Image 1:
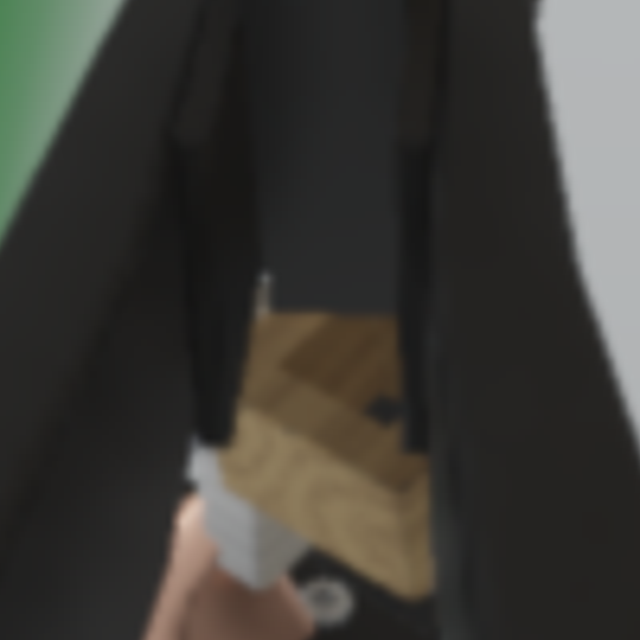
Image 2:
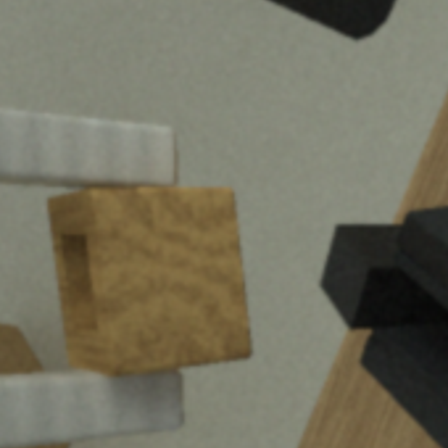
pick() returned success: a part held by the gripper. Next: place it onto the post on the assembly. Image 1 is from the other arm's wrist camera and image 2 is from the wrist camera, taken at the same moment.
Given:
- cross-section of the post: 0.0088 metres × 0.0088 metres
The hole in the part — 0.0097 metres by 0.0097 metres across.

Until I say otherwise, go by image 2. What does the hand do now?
Swing the part's rear end 3 deg up in the image, pivoting on its leading end. Twist it 36 deg clockwise, as seen from its rear end. Move the part 0.8 mm down in the image and 3.5 mm towards the camera. Then slide it straight on.
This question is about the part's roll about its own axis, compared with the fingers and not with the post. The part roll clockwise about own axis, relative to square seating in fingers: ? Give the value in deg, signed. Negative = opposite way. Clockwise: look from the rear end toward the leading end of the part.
0
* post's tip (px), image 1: [344, 263]
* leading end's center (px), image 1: [377, 352]
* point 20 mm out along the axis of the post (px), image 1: [358, 465]
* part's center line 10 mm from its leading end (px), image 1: [390, 447]
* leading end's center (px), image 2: [214, 273]
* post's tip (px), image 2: [343, 276]
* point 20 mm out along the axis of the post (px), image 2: [137, 283]
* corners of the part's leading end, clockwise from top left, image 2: [178, 196], [234, 186], [254, 359], [196, 350]
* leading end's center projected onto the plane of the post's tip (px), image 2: [328, 270]
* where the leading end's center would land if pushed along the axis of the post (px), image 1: [370, 226]
